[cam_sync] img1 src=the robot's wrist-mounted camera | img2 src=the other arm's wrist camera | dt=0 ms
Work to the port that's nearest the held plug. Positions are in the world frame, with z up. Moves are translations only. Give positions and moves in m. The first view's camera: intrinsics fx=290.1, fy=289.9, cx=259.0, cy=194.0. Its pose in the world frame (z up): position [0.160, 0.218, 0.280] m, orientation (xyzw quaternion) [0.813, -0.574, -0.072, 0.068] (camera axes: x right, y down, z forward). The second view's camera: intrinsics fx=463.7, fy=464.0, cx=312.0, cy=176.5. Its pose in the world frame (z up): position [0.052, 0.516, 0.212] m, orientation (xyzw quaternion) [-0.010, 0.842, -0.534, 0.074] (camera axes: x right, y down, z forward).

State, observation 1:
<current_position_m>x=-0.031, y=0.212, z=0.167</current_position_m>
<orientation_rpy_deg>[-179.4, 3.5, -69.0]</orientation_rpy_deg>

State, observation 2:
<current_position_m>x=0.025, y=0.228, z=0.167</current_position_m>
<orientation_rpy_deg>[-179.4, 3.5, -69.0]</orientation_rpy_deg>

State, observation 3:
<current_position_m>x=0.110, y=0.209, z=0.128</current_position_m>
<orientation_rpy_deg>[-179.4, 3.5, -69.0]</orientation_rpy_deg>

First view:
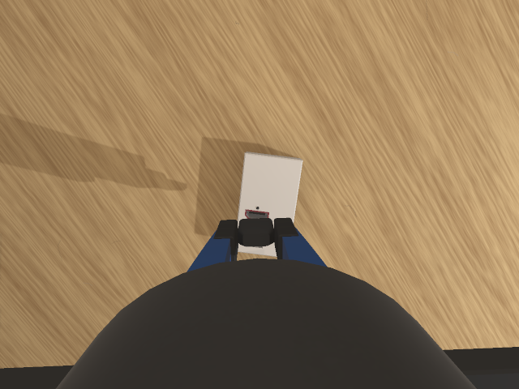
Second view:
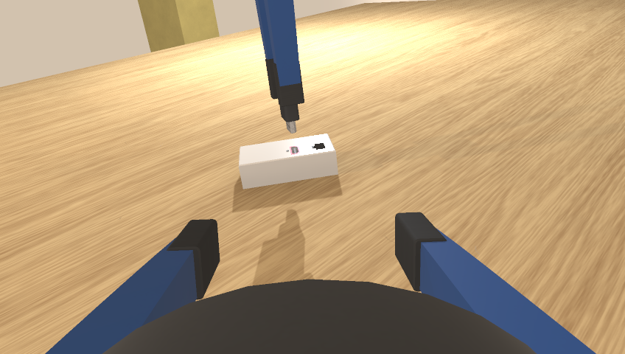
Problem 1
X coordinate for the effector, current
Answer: 0.110
